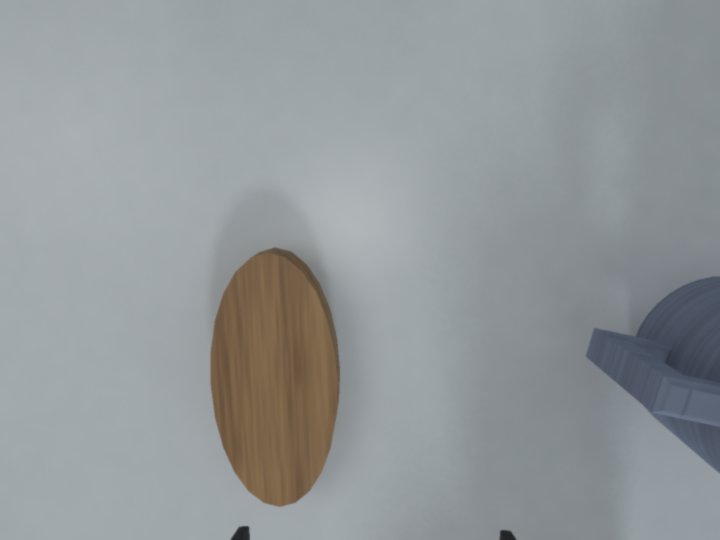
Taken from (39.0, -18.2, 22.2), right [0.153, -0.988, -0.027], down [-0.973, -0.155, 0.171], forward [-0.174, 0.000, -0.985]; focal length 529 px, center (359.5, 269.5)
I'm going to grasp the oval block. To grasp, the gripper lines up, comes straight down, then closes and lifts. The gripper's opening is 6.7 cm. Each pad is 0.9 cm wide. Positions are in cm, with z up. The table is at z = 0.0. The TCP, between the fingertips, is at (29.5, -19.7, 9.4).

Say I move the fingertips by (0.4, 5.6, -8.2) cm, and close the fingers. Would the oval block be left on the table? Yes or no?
Yes

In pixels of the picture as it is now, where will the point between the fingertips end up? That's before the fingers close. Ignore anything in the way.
(244, 380)

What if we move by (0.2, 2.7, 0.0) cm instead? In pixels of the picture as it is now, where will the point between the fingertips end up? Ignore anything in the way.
(274, 519)
